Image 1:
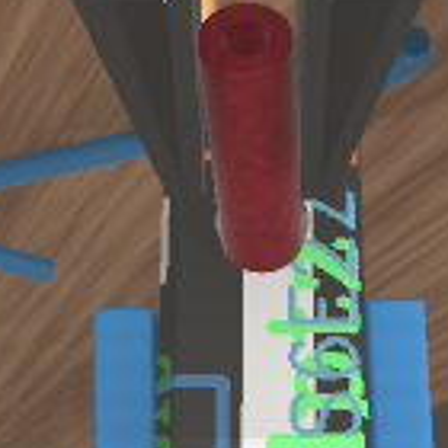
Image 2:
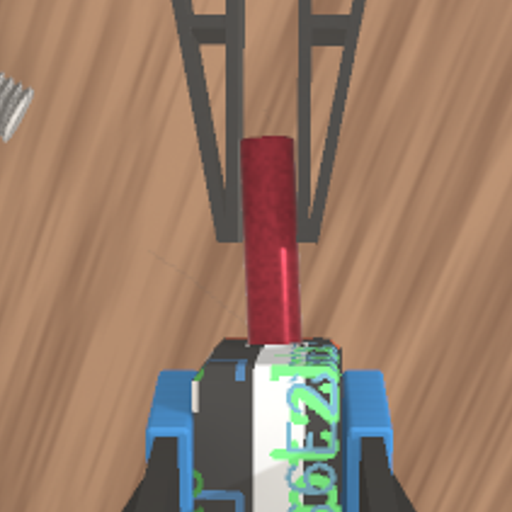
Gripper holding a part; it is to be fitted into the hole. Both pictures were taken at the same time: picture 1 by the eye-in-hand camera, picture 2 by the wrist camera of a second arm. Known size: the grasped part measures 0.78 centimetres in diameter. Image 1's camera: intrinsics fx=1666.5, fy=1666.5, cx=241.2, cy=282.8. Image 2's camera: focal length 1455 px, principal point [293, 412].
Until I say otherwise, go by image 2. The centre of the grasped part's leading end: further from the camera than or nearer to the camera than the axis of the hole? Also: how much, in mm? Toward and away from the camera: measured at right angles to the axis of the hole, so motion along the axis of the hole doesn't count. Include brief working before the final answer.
Image 2: tip at [275, 343], hole at [275, 345]
Image 1: tip at [262, 238], hole at [262, 220]
Let g be the gap along the axis, d the offset away from image 2's camera, and s the offset to the right in image 2
s ≈ -0.1 mm
In image 2 it looks 0.2 mm out along the axis: 0.99 g + 0.12 d = 0.2
In image 1 it looks -1.6 mm out along the axis: 0.5 g + 0.86 d + 0.03 s = -1.6
Solving: g = 0.5 mm, d = -2.1 mm
So: 2.1 mm nearer
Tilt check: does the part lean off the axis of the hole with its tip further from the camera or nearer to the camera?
nearer
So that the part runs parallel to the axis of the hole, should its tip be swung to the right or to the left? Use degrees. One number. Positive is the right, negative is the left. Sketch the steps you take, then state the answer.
Tip at [275, 343]
20 mm back along its center line: [269, 200]
If it were straight, that would be at [275, 200]
The difference has a component of 6.6 px to the left
At about 7.17 px/mm, that's 6.6 / 7.17 = 0.9 mm
Its back end leans asin(0.9 / 20) = 3° that way, so its tip points to the right
So: -3
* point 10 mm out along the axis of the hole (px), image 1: [262, 164]
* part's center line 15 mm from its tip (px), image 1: [253, 141]
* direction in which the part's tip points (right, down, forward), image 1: [0.06, 0.53, 0.84]
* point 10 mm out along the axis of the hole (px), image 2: [276, 274]
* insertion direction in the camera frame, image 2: [-0.01, 0.99, 0.16]
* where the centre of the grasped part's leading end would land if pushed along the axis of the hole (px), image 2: [275, 346]
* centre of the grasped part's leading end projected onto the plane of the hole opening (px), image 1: [262, 240]
